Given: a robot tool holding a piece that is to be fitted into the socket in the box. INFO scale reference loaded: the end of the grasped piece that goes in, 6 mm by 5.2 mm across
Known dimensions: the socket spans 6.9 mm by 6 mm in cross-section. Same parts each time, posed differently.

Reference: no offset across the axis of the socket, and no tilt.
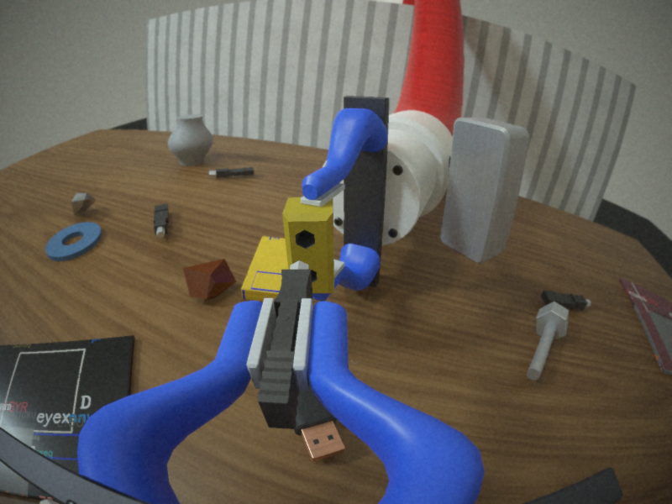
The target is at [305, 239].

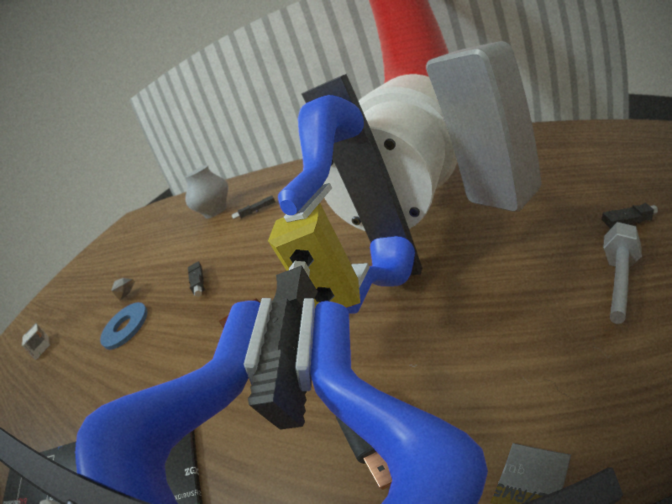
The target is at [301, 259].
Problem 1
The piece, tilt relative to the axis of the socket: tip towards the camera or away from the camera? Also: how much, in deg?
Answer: 0°

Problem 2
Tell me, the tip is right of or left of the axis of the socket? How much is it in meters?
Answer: left, 0.0001 m

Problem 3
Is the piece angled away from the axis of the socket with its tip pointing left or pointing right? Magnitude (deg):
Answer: 0°
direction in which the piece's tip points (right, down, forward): [0.00, -0.53, 0.85]
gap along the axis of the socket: 0.0045 m

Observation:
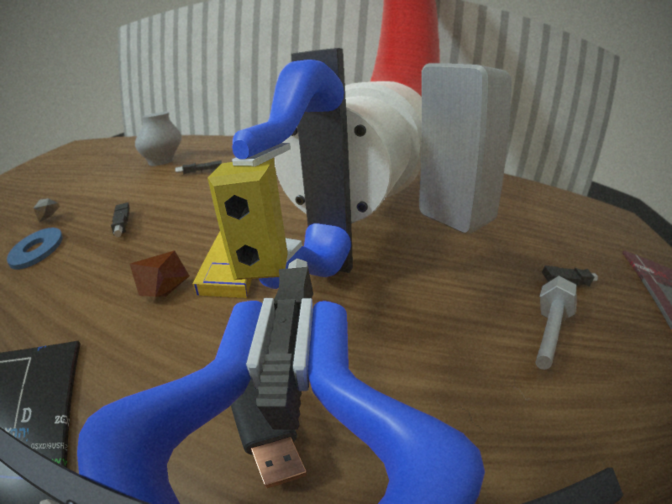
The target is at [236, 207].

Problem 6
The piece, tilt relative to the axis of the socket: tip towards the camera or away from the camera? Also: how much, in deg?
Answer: towards, 3°

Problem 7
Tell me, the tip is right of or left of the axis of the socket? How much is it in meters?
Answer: right, 0.0211 m

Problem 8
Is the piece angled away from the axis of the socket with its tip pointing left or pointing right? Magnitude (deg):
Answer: right, 2°
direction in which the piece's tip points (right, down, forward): [0.00, -0.56, 0.83]
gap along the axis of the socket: 0.0014 m

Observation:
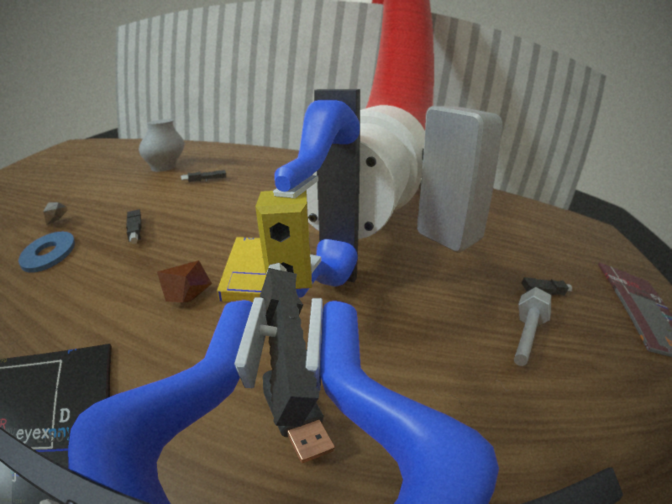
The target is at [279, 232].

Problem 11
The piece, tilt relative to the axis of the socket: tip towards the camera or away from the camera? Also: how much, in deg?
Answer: away, 2°

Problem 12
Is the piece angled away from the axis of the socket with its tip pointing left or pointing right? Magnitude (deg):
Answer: left, 7°
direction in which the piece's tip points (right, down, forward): [-0.22, -0.50, 0.84]
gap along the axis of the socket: 0.0152 m

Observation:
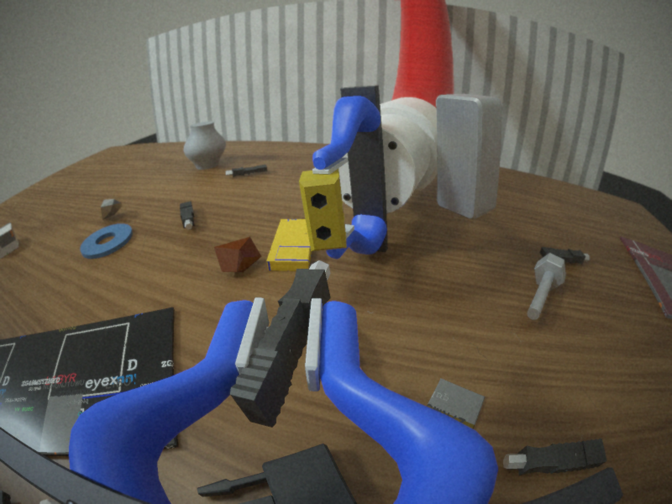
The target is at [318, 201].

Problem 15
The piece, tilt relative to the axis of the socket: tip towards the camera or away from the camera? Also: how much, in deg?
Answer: towards, 3°

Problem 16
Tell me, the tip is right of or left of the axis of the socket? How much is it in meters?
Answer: right, 0.0032 m

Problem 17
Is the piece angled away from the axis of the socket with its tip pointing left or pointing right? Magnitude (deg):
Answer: right, 14°
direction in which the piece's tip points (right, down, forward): [0.24, -0.53, 0.81]
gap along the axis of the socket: 0.0464 m

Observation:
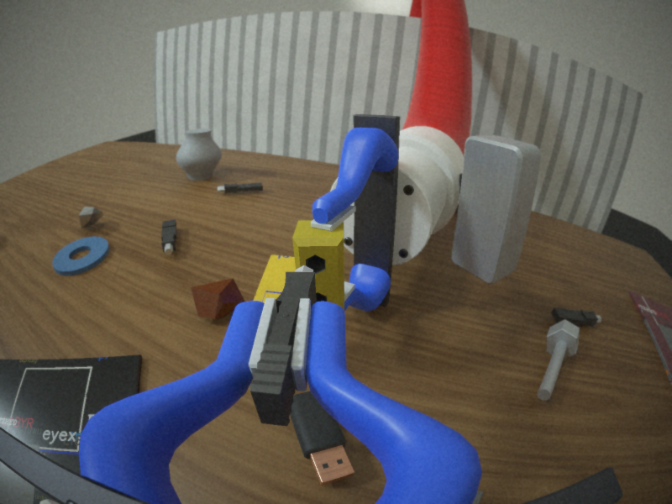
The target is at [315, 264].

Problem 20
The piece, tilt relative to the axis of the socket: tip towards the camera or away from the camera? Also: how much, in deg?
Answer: away, 2°

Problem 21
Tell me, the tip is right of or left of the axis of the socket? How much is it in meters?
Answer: left, 0.0028 m

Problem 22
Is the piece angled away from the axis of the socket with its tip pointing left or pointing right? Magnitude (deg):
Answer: right, 2°
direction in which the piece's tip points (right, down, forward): [0.05, -0.45, 0.89]
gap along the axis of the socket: 0.0117 m

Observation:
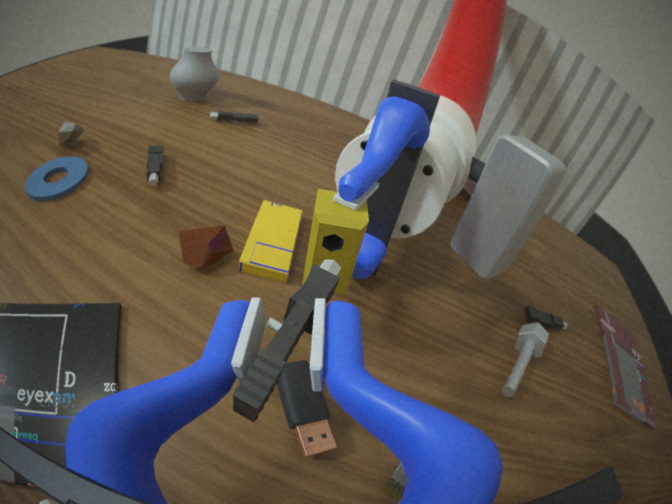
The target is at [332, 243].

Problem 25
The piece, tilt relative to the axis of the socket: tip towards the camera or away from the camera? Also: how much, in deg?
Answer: away, 4°

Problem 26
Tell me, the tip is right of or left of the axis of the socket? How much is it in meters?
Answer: right, 0.0001 m

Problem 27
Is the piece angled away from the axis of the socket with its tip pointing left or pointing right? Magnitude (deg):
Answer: right, 19°
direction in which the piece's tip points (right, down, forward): [0.35, -0.56, 0.75]
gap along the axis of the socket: 0.0109 m

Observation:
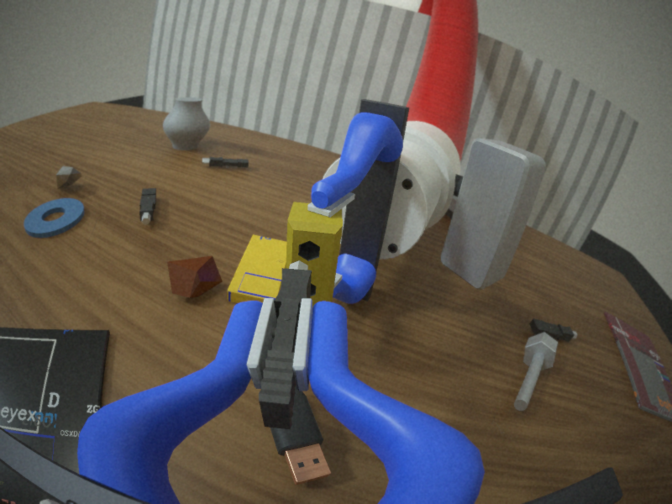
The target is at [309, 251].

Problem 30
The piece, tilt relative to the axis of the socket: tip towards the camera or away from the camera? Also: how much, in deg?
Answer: 0°

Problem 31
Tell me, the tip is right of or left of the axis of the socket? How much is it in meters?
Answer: left, 0.0021 m

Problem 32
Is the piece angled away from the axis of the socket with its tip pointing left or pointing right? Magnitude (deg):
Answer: 0°
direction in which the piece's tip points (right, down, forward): [0.00, -0.53, 0.85]
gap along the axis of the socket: 0.0073 m
